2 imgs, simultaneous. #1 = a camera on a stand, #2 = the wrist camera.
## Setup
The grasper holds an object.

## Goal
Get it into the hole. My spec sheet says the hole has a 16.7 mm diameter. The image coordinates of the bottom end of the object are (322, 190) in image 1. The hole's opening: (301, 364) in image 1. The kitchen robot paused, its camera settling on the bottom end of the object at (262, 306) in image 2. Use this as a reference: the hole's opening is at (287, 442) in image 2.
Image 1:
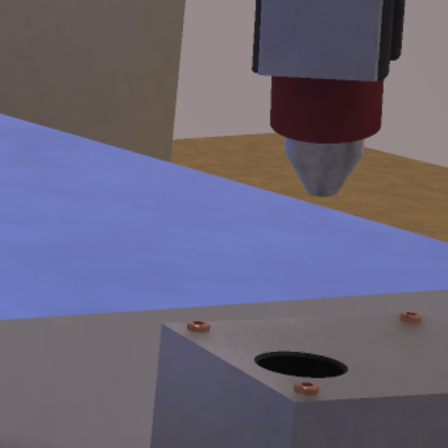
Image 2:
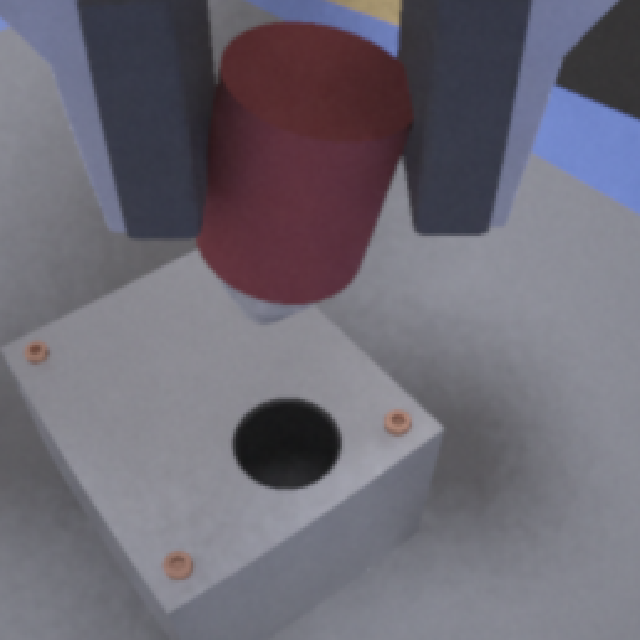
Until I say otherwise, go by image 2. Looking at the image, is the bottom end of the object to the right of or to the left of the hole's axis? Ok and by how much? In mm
2.3 mm left

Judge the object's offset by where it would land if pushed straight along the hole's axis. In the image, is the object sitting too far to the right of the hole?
No

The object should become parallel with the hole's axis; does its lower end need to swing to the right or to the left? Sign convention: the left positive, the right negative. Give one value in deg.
-12

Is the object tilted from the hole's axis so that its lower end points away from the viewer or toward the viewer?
away

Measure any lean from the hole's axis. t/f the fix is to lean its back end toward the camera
false

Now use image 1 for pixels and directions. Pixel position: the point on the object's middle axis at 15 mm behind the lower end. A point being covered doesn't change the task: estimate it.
(325, 116)

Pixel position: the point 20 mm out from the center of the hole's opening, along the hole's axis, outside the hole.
(312, 264)

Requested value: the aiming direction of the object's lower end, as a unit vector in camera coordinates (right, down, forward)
[0.04, 0.89, 0.45]

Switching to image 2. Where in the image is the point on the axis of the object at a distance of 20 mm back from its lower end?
(290, 198)

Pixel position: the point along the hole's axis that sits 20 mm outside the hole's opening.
(283, 370)

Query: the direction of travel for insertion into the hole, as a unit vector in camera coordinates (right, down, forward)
[0.02, 0.76, 0.65]

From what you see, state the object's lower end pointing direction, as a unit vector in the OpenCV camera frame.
[-0.18, 0.72, 0.67]

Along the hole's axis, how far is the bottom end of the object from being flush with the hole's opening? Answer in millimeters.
33.8 mm

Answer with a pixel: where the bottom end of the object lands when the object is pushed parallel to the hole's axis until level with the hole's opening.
(272, 441)

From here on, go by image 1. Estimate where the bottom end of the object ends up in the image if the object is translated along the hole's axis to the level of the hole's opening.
(302, 361)

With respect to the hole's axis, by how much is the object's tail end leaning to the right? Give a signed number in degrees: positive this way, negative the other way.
-4

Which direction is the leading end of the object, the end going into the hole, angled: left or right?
right
